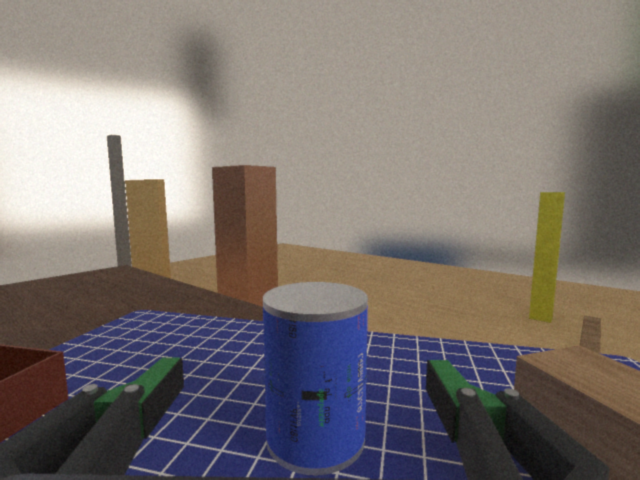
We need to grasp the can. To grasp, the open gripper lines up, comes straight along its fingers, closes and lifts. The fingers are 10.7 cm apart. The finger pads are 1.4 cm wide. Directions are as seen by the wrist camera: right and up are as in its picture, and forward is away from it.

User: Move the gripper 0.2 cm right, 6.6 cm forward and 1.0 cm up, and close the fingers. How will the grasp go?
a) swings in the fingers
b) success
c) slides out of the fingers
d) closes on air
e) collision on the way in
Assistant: c
